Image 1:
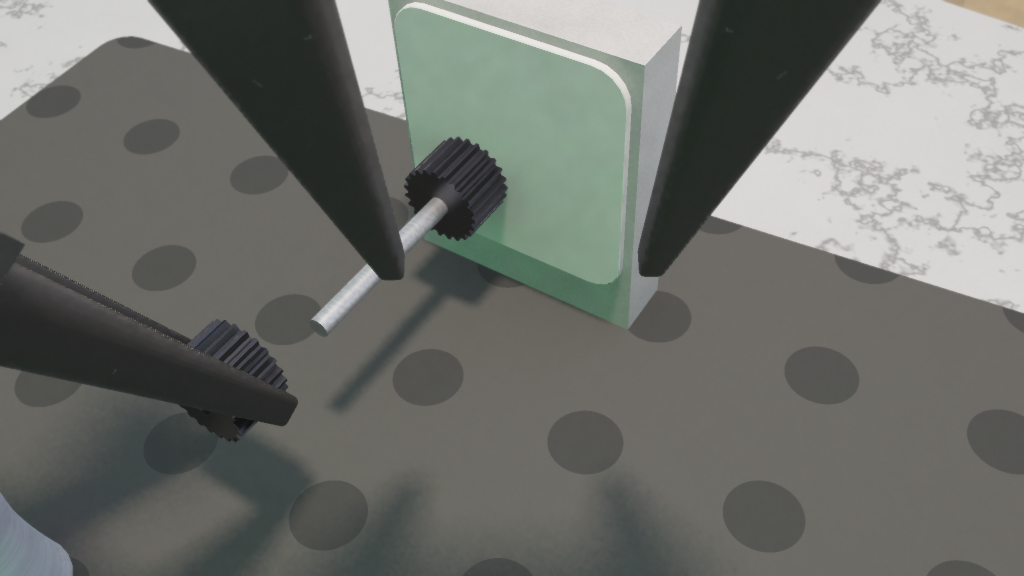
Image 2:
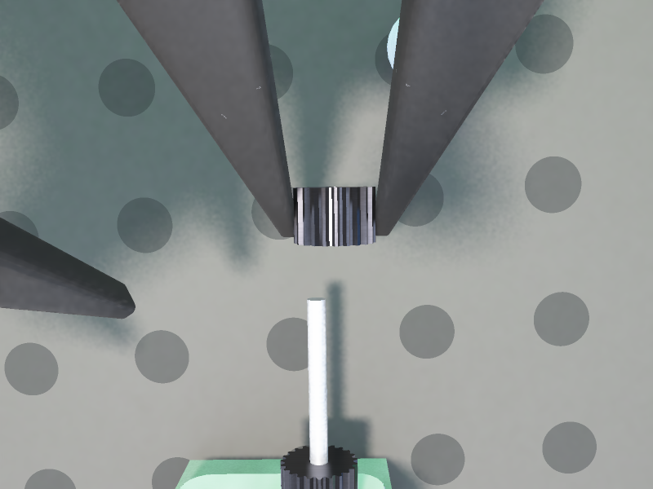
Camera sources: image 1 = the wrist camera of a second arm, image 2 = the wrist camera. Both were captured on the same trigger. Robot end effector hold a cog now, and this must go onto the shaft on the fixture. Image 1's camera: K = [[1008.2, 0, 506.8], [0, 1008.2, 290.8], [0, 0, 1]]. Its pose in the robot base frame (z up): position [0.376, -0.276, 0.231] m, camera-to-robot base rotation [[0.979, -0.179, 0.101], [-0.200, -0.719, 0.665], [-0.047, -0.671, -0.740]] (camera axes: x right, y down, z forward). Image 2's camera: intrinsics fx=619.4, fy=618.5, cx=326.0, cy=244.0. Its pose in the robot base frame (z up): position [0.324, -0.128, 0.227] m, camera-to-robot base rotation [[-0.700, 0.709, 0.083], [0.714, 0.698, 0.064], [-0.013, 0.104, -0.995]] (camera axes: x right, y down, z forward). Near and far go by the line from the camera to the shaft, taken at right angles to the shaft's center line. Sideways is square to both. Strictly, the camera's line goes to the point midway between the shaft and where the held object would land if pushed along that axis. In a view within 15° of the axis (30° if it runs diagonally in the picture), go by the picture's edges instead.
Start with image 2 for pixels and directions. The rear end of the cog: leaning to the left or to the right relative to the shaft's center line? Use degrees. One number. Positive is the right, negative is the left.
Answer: 0.0
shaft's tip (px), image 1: [318, 328]
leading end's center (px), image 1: [248, 357]
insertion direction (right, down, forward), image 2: [0.01, 0.99, 0.10]
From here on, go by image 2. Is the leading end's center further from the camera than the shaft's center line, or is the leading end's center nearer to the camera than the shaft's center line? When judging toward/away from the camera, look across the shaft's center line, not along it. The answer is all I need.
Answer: nearer
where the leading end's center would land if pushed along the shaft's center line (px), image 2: [335, 301]
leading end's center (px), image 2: [334, 242]
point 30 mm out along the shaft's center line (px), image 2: [314, 200]
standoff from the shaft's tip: 17.7 mm
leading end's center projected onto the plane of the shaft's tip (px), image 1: [297, 309]
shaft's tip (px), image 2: [316, 299]
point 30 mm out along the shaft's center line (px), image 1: [234, 413]
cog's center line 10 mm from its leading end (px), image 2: [334, 208]
